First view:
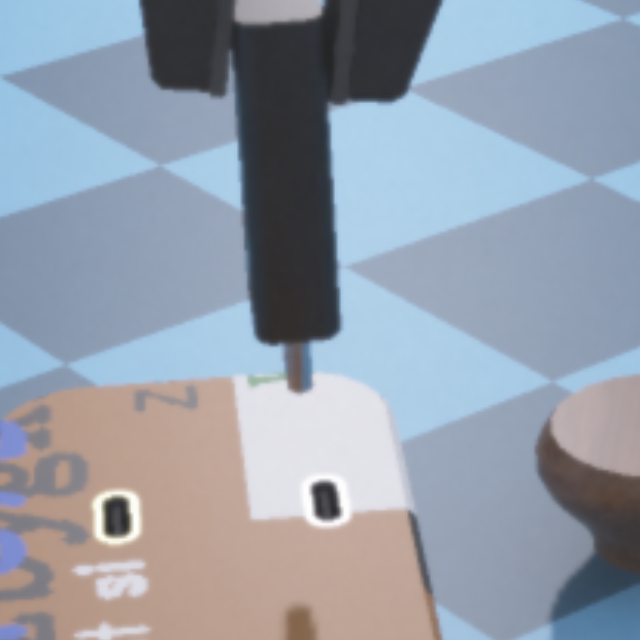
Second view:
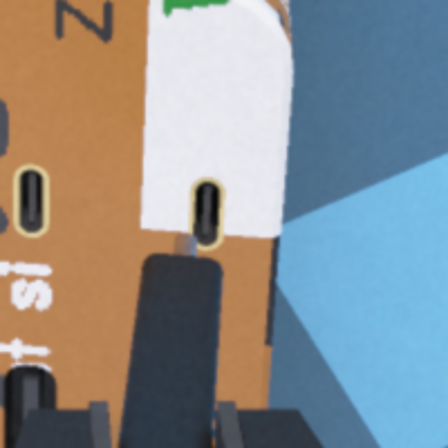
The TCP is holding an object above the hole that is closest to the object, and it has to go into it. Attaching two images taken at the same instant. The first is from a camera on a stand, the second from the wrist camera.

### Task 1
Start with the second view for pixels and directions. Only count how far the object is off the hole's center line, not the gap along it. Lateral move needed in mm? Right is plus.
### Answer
2 mm

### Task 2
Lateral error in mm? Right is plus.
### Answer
-2 mm

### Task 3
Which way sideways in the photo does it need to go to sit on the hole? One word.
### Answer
right

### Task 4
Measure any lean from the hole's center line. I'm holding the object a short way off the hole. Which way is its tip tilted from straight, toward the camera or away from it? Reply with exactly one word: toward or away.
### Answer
toward

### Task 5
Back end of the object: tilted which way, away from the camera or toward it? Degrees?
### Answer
Away from the camera, 3°

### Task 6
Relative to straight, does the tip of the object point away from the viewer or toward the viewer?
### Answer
toward

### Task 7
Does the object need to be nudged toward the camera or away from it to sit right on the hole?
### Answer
Away from it
